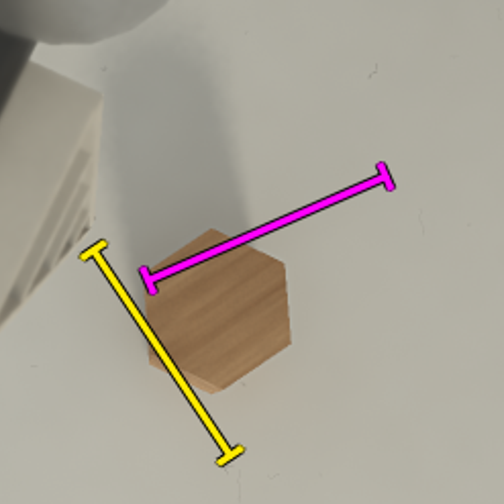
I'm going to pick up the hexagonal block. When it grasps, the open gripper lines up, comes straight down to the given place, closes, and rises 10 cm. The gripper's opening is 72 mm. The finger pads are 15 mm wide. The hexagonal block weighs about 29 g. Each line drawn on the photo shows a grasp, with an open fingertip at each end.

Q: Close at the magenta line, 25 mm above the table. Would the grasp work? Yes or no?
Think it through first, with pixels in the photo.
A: Open fingertips: [148, 280] and [385, 176]
Way in: a finger hits the hexagonal block at [148, 270].
Answer: No
